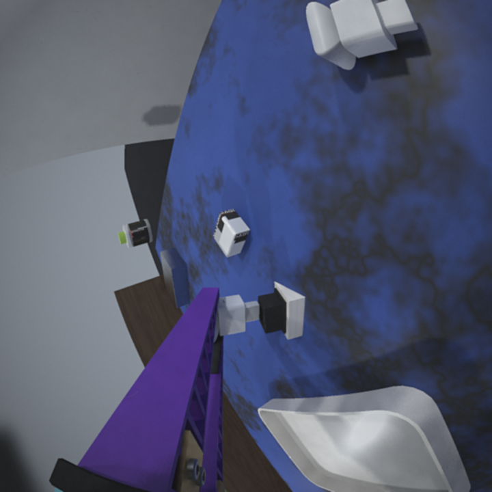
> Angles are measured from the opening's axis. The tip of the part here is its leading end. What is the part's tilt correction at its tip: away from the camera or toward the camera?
The tip needs 6.1° toward the camera.
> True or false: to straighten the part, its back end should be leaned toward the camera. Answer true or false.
false
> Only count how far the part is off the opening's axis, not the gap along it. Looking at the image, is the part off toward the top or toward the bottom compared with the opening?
It's off toward the top of the image.
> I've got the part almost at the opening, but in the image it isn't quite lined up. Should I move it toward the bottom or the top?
bottom
